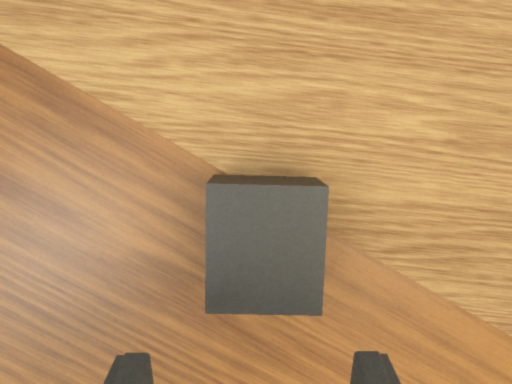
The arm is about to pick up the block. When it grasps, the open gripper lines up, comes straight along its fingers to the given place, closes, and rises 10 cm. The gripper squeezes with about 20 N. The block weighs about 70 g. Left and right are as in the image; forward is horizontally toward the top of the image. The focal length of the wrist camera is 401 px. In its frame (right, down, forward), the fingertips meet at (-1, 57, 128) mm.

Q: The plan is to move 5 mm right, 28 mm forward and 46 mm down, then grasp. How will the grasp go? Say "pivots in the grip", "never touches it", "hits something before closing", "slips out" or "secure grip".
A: secure grip

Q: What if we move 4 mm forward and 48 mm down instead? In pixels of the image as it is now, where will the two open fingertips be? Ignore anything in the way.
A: (179, 298) and (324, 297)

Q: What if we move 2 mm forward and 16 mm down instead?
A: (163, 340) and (340, 339)
